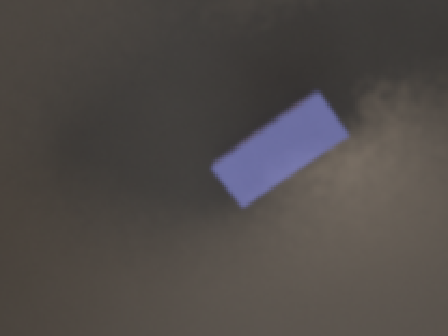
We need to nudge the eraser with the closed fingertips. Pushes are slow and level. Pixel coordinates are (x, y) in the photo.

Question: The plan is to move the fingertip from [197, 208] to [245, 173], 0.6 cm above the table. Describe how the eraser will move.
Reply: It slides along with almost no turn.
